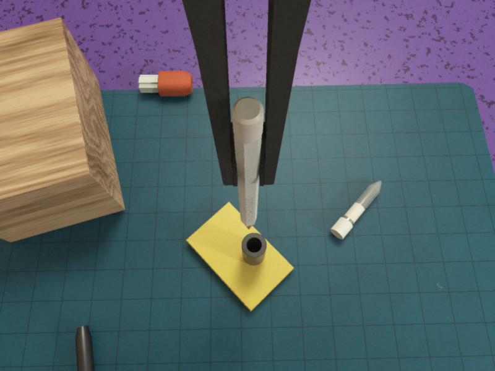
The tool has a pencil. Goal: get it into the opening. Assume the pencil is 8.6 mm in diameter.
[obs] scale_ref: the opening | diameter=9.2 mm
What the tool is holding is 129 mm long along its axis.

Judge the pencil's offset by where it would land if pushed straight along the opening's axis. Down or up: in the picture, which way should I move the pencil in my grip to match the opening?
down

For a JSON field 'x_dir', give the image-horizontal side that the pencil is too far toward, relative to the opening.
left

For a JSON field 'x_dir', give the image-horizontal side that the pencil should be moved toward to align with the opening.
right

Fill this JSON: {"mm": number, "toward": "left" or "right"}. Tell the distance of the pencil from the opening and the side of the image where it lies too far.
{"mm": 3.1, "toward": "left"}
